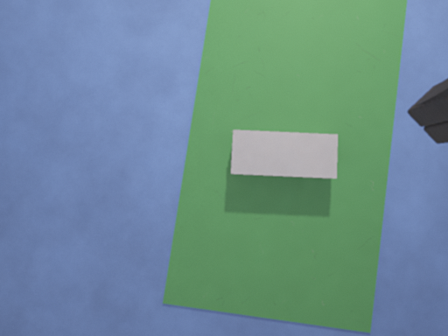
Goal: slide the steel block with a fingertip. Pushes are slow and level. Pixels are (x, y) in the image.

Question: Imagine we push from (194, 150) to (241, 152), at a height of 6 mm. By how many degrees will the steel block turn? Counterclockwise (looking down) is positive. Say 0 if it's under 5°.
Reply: 0
